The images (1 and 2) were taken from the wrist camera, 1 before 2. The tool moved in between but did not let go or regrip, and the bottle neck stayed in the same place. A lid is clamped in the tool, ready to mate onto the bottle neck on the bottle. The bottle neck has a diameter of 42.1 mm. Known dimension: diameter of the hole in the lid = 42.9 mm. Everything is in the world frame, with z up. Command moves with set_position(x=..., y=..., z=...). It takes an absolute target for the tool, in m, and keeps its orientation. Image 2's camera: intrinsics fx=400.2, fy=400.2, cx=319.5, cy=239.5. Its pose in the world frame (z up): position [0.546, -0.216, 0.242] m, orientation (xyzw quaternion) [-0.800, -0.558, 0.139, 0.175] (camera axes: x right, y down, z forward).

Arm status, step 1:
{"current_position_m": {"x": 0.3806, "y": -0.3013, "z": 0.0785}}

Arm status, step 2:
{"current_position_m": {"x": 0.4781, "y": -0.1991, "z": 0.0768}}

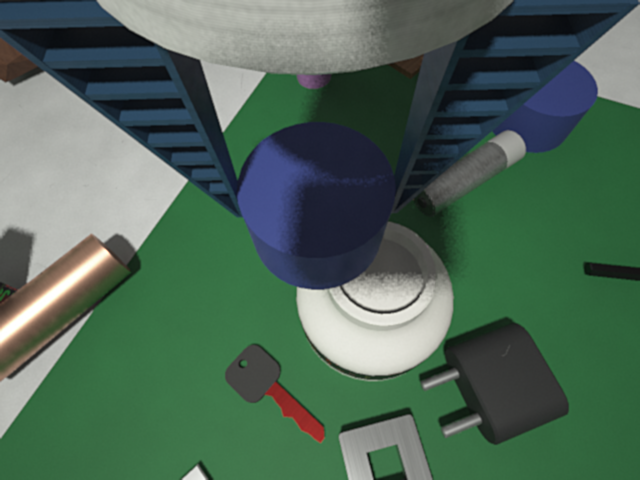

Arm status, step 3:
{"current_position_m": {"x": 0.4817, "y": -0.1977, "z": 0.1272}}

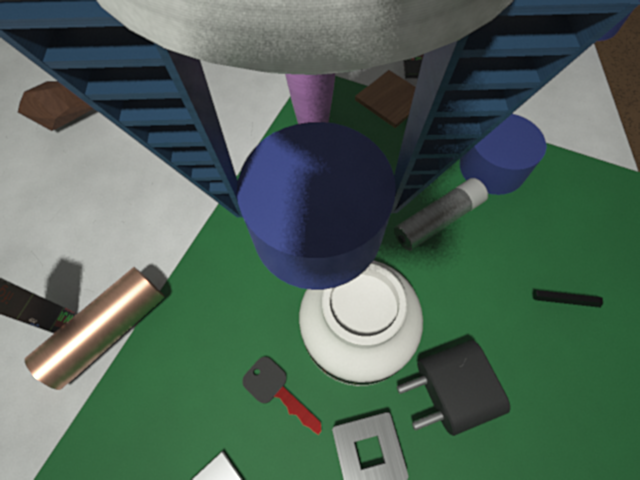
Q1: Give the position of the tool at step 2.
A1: {"x": 0.4781, "y": -0.1991, "z": 0.0768}

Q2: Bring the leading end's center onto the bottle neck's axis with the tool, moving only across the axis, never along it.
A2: set_position(x=0.4978, y=-0.1811, z=0.1272)

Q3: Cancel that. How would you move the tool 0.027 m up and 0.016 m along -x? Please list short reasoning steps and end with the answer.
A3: Now at {"x": 0.4817, "y": -0.1977, "z": 0.1272}
Move by {"x": -0.0160, "y": 0.0000, "z": 0.0270}
x: 0.4817 - 0.0160 = 0.4657
y: -0.1977 + 0.0000 = -0.1977
z: 0.1272 + 0.0270 = 0.1542
So: set_position(x=0.4657, y=-0.1977, z=0.1542)
